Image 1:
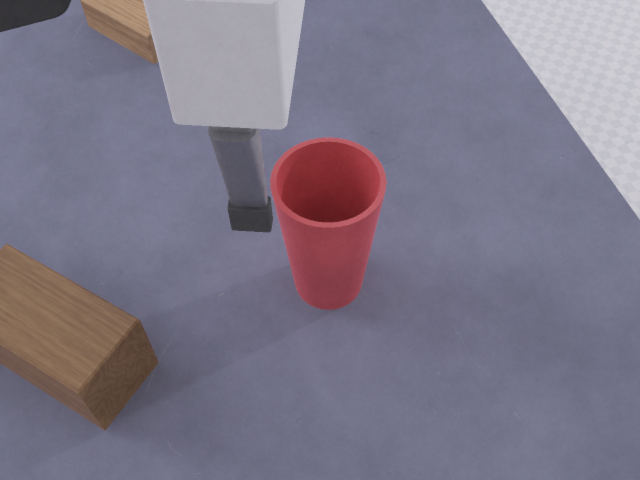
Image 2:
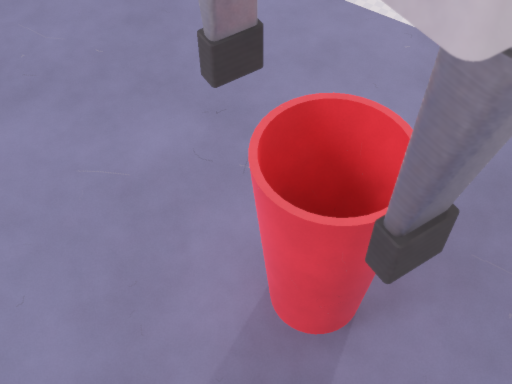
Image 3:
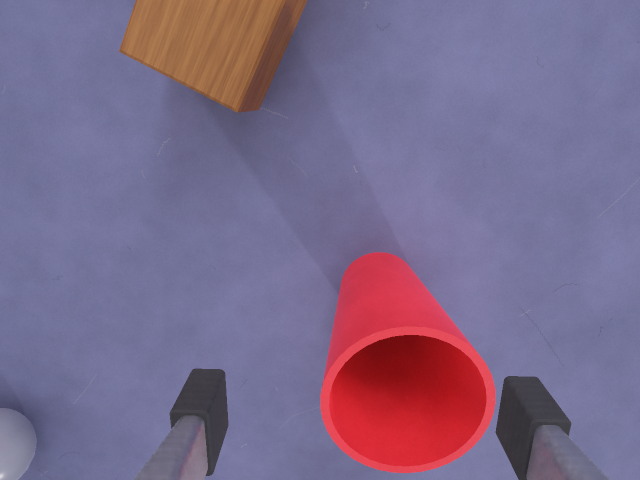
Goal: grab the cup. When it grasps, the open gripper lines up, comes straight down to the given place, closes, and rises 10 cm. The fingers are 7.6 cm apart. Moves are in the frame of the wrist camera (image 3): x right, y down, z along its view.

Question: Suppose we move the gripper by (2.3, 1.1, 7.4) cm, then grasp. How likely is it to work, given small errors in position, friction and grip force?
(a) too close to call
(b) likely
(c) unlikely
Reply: b

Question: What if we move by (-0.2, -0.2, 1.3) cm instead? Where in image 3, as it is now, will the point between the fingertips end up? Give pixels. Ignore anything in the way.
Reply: (350, 381)

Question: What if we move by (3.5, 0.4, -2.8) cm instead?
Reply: (535, 470)
